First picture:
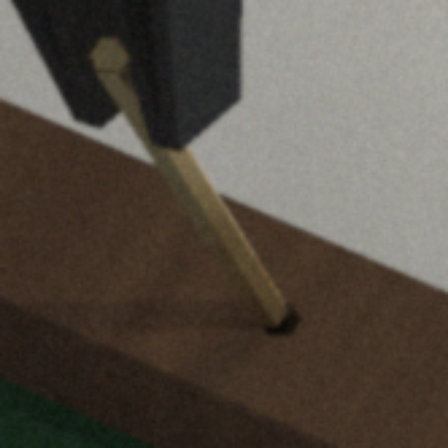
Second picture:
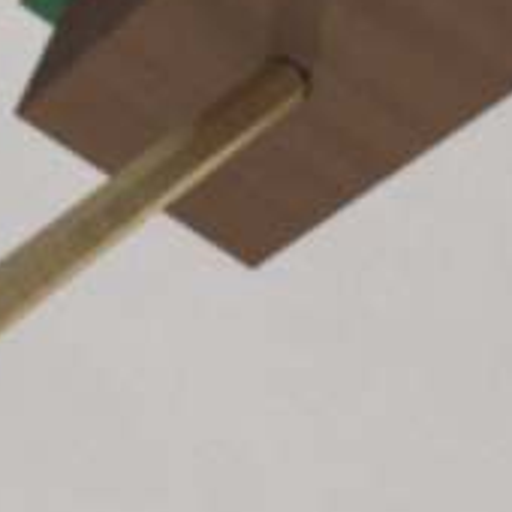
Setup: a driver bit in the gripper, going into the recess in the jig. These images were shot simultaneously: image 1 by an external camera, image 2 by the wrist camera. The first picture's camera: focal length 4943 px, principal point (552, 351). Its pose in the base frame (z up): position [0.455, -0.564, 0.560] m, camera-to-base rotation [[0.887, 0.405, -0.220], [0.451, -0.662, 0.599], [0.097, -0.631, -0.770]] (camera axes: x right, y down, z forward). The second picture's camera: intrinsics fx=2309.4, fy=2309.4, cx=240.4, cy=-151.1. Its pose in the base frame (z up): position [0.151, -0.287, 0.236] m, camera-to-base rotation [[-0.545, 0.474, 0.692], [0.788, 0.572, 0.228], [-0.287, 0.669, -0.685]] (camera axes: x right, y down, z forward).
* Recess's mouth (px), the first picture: (277, 318)
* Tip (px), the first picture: (269, 311)
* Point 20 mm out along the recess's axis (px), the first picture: (287, 207)
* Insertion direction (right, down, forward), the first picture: [-0.10, 0.63, 0.77]
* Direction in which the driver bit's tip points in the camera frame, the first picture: [0.15, 0.32, 0.94]
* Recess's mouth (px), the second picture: (284, 78)
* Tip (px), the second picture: (285, 80)
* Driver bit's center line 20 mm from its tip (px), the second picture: (147, 185)
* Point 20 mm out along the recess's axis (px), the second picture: (215, 261)
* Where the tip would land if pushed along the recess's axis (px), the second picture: (288, 71)
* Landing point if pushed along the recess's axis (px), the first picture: (269, 316)
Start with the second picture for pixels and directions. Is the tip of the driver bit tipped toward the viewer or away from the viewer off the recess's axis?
Away
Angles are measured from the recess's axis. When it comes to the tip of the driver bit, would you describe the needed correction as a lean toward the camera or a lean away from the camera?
Toward
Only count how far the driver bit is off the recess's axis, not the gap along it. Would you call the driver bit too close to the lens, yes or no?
Yes
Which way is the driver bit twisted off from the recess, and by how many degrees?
Clockwise, 11°
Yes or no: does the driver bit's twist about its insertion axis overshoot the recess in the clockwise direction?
Yes
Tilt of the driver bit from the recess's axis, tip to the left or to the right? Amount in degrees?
22° right
